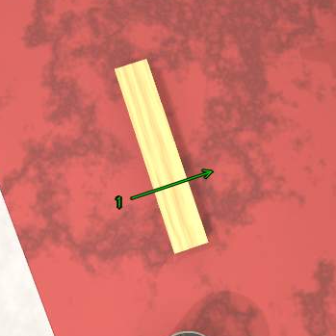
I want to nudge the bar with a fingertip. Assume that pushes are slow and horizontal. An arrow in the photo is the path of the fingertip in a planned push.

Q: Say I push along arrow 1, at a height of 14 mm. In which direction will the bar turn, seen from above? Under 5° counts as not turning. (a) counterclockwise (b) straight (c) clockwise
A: a
